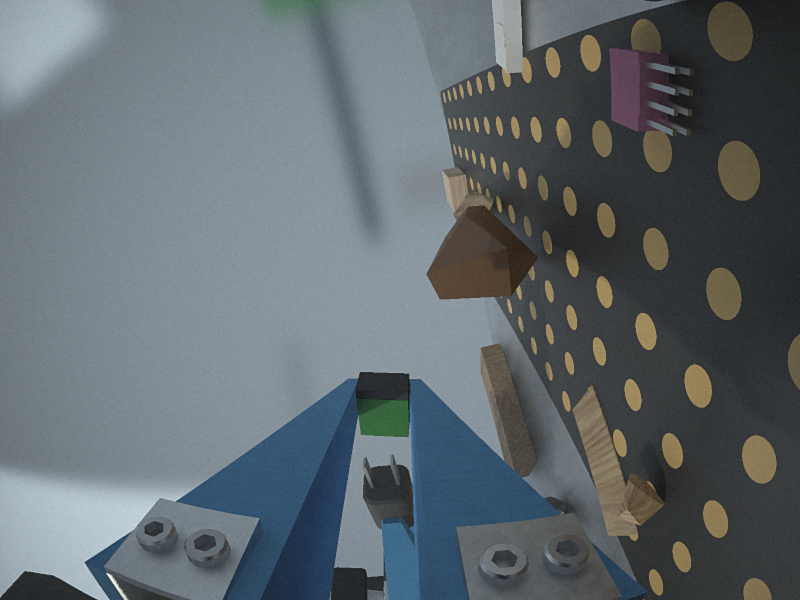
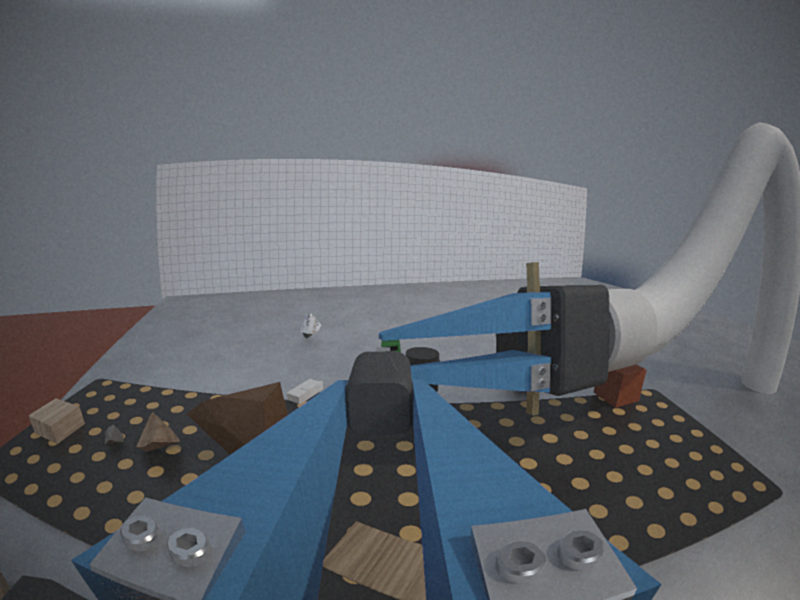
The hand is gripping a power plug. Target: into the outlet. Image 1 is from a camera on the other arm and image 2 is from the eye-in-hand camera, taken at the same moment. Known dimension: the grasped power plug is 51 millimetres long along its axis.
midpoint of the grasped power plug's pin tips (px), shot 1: [378, 460]
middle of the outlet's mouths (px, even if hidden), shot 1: [386, 427]
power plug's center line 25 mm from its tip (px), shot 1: [388, 489]
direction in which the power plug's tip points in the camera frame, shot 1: [-0.16, -0.87, -0.48]
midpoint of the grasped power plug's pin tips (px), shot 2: [383, 361]
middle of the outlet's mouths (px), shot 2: [392, 360]
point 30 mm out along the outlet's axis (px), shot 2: [393, 372]
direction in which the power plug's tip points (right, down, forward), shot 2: [-0.01, -0.17, 0.99]
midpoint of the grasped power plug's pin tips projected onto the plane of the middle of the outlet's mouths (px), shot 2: [384, 351]
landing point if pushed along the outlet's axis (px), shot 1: [373, 419]
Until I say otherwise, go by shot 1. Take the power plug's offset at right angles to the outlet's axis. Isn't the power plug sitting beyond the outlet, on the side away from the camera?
Yes
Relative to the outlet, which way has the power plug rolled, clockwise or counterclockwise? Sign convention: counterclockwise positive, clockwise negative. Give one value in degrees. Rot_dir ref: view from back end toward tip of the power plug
-6
